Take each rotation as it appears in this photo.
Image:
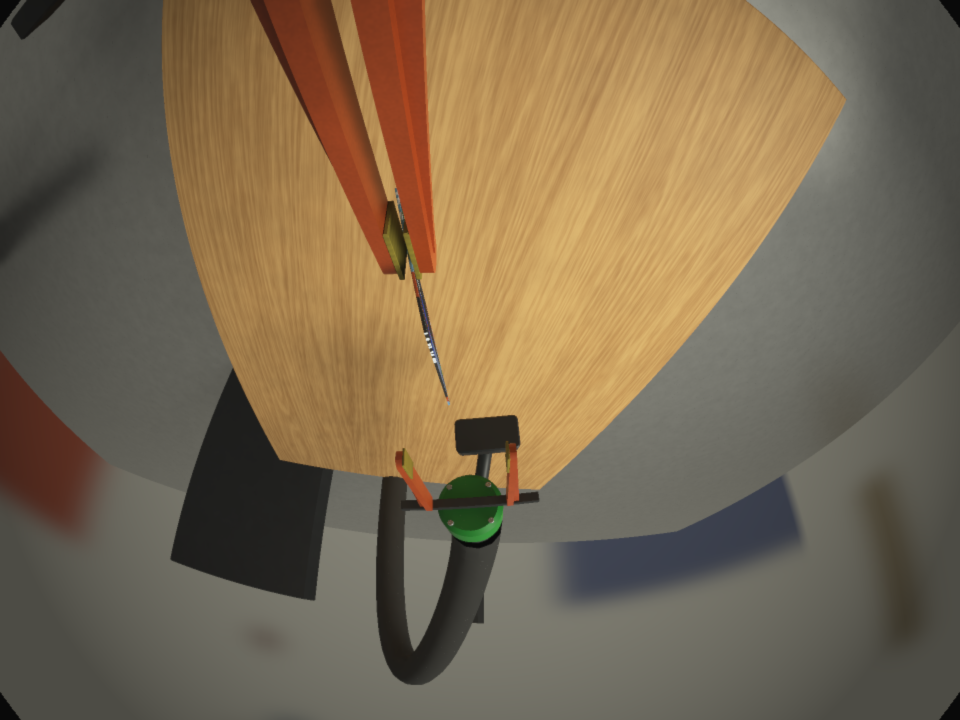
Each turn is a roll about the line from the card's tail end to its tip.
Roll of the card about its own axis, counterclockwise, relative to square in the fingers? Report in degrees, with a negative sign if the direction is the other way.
14

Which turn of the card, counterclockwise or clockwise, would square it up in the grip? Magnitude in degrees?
14 degrees clockwise

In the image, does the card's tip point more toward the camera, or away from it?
Away
